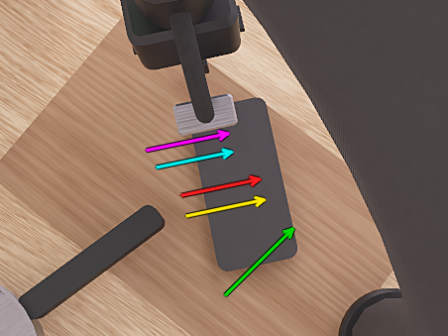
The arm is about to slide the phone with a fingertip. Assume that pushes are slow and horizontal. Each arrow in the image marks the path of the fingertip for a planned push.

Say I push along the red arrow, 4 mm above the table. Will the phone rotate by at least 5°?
No.
